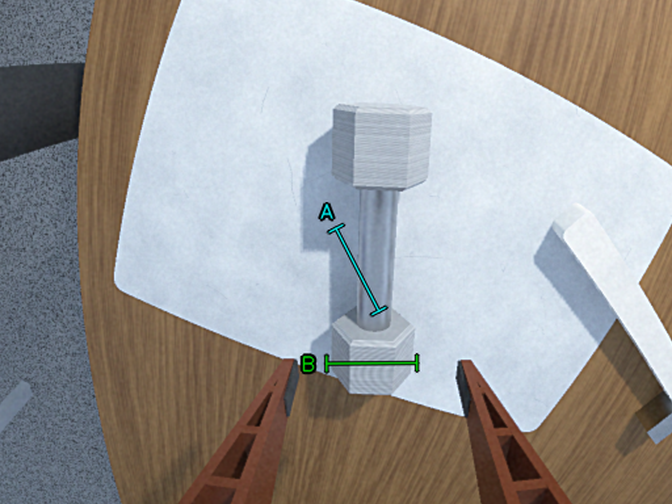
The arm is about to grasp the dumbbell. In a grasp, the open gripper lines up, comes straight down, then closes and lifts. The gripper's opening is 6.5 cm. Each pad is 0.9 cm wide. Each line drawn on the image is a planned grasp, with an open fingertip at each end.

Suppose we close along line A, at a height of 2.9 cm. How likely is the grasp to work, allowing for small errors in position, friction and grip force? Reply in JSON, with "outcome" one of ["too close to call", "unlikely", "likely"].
{"outcome": "unlikely"}
